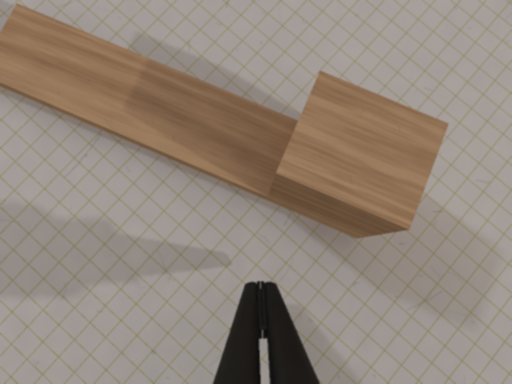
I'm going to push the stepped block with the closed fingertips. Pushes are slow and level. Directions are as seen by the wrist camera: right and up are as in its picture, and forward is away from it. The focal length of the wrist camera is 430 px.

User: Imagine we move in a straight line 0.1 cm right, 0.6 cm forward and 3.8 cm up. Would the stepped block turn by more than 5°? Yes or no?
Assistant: No

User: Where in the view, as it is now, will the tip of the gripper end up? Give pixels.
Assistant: [263, 176]

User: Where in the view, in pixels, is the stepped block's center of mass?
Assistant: [262, 142]

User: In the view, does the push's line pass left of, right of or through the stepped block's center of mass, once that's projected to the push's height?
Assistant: Through it

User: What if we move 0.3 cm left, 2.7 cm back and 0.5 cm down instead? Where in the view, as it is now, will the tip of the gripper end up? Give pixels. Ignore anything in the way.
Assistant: [251, 322]

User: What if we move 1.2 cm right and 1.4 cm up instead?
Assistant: [294, 246]

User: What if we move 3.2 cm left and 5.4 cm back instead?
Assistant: [117, 339]
